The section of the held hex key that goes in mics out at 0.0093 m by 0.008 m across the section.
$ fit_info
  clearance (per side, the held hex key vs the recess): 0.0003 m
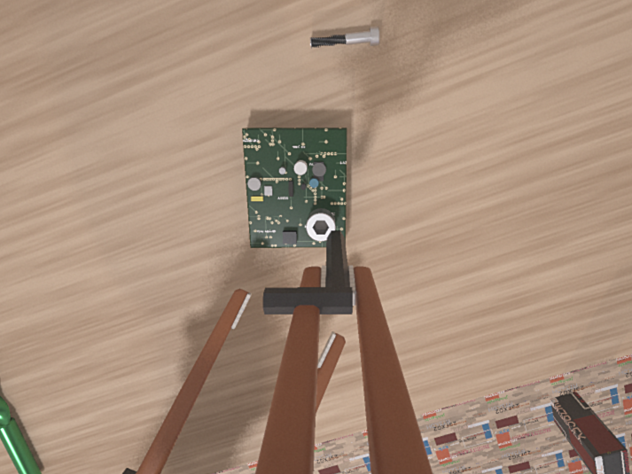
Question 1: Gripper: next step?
Shift the held hex key 8.2 mm left and 2.3 mm away from the camera. Then guide it straight in.
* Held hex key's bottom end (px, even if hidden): (335, 237)
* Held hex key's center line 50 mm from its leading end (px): (337, 275)
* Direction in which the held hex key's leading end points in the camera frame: [0.00, -0.33, 0.94]
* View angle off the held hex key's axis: 17°
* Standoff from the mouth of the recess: 26.2 mm
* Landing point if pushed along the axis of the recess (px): (335, 224)
